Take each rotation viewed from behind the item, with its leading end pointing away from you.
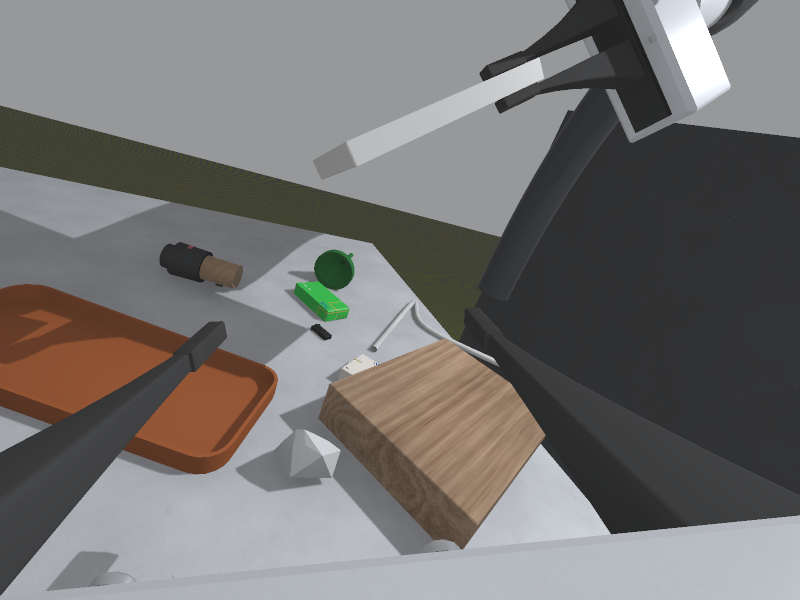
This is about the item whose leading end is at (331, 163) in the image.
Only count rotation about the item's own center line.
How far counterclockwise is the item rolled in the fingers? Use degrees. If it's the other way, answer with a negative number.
15
